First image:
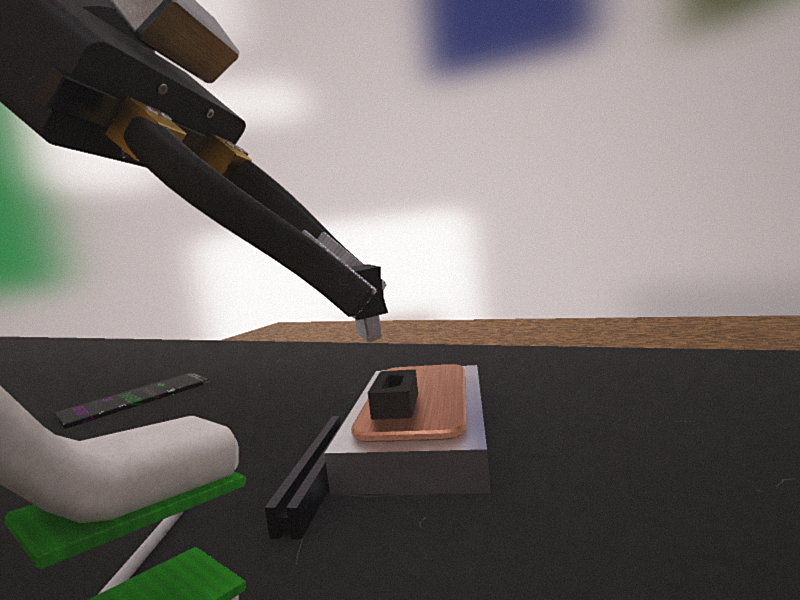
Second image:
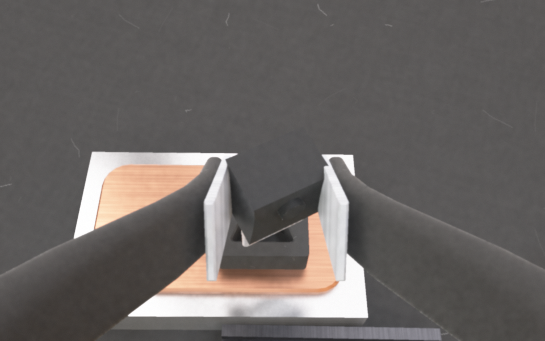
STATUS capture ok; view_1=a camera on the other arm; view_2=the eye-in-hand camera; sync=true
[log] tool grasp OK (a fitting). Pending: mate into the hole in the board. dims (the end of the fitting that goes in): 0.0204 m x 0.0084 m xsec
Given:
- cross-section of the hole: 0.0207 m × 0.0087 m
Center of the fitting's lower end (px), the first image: [370, 336]
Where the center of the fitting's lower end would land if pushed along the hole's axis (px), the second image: [267, 251]
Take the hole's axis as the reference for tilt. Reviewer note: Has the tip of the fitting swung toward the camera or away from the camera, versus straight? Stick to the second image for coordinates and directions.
The tip has swung 1.6° away from the camera.
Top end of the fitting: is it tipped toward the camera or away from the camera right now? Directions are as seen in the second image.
toward
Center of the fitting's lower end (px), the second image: [268, 222]
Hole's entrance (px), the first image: [393, 380]
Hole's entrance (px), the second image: [262, 229]
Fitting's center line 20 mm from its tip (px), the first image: [363, 295]
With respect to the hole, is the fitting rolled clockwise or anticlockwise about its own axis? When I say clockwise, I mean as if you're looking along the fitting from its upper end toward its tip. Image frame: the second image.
Anticlockwise
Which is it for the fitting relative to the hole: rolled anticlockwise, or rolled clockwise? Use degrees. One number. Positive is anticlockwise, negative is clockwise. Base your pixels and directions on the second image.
28.7
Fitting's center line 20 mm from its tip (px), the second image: [274, 191]
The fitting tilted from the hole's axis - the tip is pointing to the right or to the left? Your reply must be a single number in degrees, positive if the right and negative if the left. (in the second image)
-3.9
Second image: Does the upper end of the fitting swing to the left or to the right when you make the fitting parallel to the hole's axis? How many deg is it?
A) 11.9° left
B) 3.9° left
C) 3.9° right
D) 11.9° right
B
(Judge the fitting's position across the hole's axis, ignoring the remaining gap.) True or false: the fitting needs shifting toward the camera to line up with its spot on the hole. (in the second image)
False
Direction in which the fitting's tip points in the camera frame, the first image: [0.15, 0.97, 0.20]
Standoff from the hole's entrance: 23 mm
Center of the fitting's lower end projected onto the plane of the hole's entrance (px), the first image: [376, 382]
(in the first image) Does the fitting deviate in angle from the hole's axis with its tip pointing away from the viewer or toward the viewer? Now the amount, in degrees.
3.4° away
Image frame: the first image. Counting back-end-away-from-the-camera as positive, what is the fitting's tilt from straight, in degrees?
-3.4 degrees
